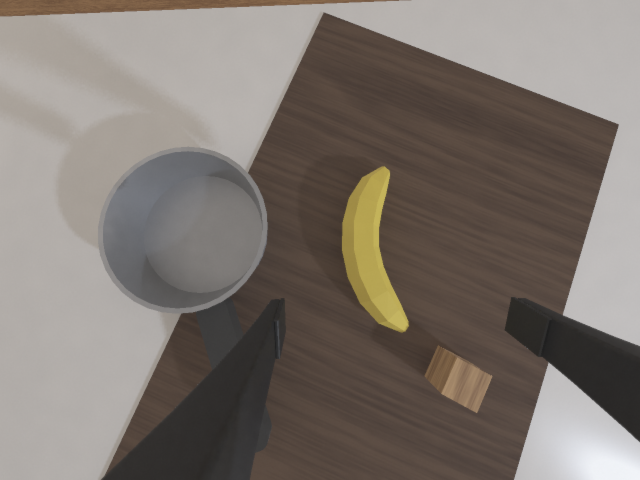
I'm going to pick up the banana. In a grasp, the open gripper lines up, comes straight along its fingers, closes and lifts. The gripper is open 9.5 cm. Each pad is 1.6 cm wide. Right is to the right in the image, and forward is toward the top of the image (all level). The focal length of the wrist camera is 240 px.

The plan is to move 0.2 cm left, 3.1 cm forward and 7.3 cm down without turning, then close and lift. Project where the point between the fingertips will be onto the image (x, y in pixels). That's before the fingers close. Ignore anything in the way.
(361, 252)

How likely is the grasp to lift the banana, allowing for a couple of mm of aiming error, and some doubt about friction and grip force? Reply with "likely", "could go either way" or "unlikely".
could go either way
